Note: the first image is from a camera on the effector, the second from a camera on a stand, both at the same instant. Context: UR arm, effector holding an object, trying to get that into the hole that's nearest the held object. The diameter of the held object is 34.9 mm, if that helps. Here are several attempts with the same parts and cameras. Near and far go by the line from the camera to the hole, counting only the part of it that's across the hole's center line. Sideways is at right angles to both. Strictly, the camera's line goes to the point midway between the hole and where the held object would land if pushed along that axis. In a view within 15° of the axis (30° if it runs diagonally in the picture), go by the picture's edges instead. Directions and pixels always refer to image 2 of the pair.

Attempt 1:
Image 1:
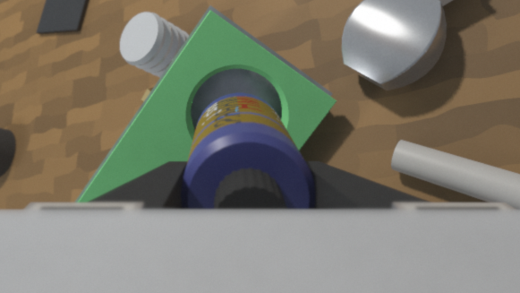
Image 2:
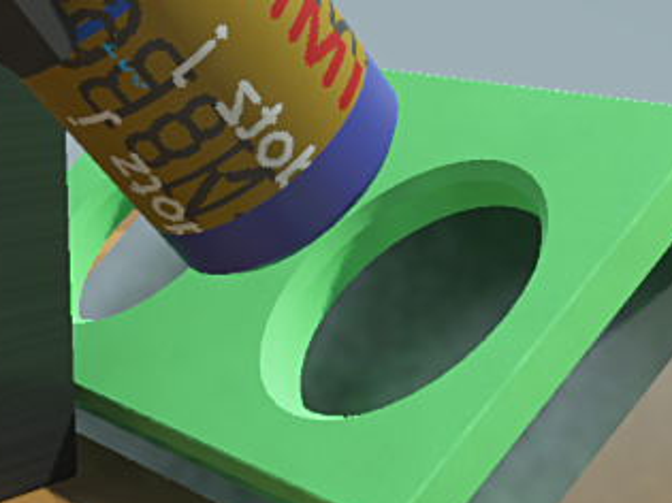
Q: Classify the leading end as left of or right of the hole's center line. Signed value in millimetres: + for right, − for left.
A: -2
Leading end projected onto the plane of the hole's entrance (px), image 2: x=380, y=292

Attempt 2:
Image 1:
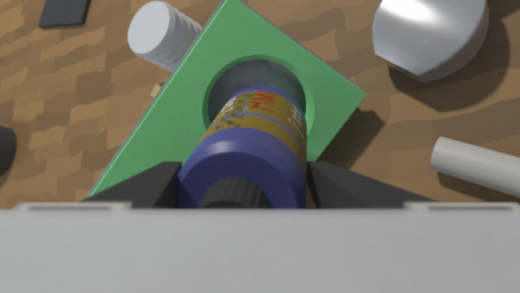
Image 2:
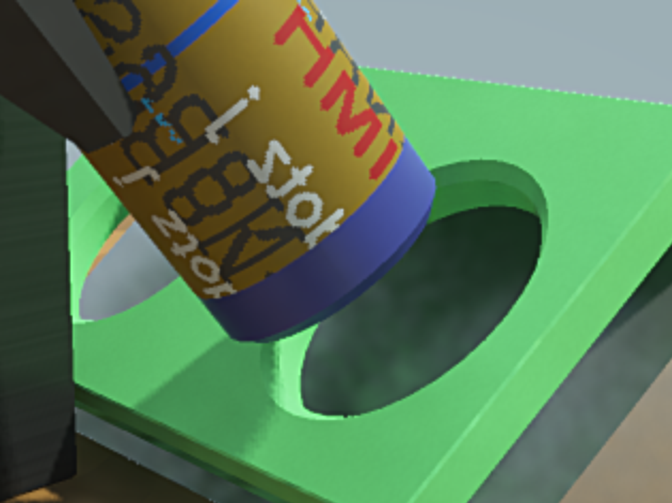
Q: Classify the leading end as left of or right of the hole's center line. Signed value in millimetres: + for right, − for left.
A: -5
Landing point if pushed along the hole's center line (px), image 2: x=366, y=302

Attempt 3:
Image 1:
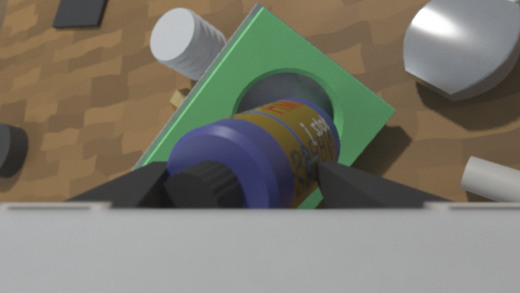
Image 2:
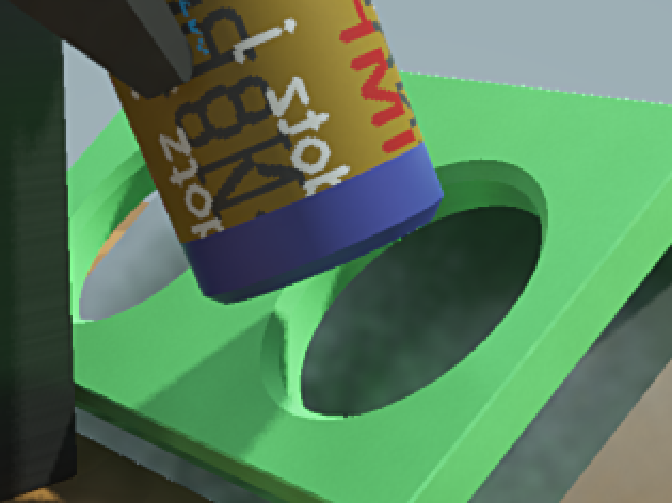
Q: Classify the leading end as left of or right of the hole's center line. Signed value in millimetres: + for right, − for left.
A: -5
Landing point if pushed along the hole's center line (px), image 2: x=368, y=308

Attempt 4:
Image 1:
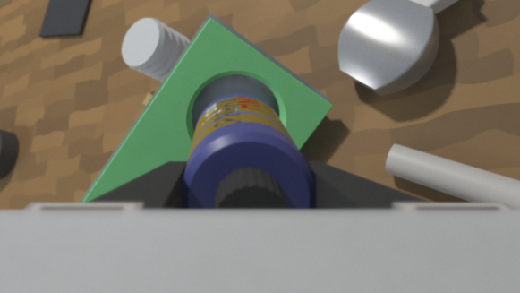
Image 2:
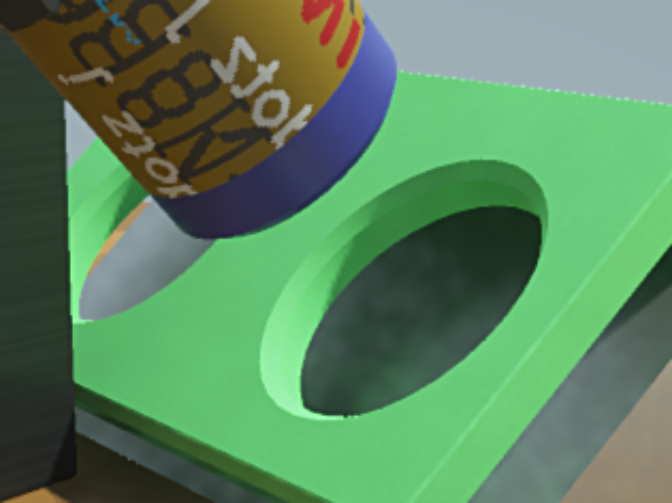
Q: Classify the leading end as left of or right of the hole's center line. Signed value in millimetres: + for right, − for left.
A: 0
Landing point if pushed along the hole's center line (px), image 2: x=398, y=285

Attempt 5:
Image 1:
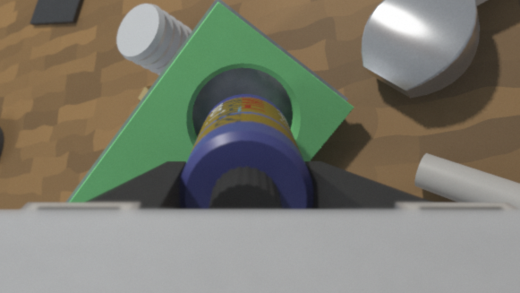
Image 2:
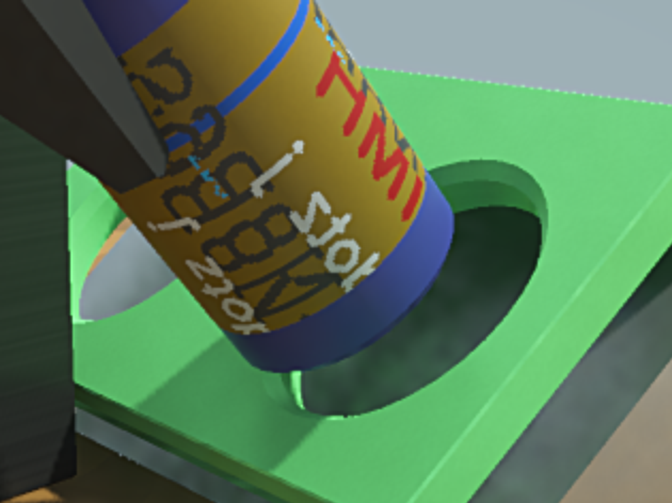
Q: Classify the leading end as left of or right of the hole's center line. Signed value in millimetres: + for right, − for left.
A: -5
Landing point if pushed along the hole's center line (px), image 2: x=362, y=303

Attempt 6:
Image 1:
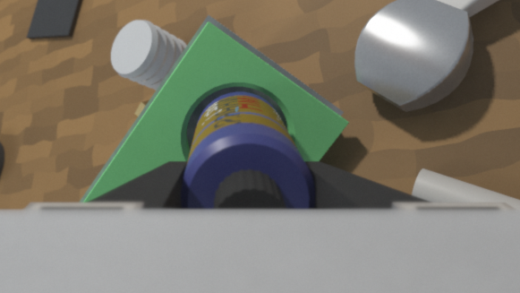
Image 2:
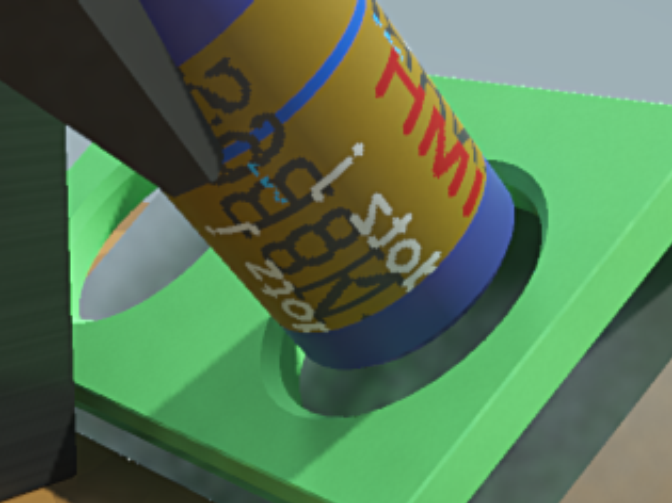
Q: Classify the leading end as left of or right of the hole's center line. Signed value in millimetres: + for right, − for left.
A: +2
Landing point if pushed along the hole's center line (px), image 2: x=412, y=283
